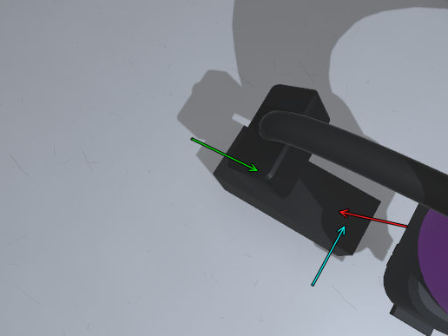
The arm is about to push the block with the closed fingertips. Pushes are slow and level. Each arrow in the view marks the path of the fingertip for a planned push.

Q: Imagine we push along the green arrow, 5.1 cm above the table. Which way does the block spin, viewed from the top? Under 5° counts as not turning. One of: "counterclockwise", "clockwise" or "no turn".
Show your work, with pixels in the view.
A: The push goes from (192, 138) to (256, 170).
In the view, it goes mostly right.
The center of mass is at (293, 194). Projected to the push's height, it's at (295, 189).
The push's line passes through the center of mass.
Pushing right, through the center of mass, slides it with almost no turn.
Answer: no turn
